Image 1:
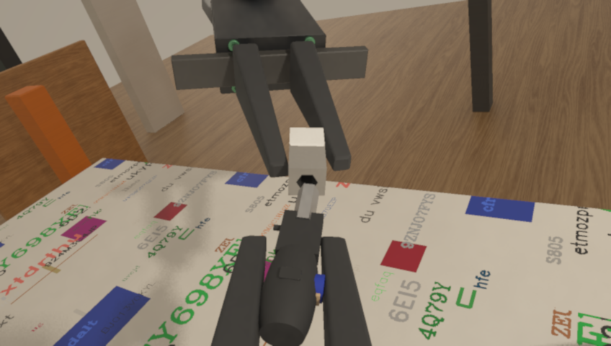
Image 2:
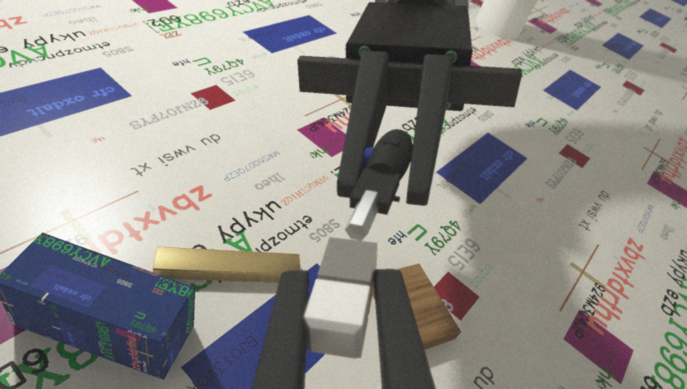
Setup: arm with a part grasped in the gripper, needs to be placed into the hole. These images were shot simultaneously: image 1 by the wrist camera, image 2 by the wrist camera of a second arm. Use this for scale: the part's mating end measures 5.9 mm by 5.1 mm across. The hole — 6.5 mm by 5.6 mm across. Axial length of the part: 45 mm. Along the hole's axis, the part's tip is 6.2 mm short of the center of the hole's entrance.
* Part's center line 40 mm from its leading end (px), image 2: [394, 149]
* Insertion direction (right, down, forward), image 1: [-0.01, -0.60, 0.80]
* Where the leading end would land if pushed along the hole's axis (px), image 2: [351, 249]
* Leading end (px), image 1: [309, 190]
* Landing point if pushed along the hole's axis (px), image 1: [308, 177]
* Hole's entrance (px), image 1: [307, 182]
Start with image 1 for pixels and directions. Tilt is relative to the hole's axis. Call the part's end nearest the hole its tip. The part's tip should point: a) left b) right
a
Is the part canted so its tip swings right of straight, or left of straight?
Right
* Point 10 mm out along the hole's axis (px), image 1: [307, 204]
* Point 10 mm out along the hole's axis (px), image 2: [360, 228]
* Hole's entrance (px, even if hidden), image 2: [353, 256]
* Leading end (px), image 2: [355, 232]
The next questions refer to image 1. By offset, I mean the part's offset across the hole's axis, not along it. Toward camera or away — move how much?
1.9 mm away from the camera.
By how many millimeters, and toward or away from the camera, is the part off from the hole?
1.9 mm toward the camera.
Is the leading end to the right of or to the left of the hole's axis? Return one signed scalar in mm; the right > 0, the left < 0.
0.5
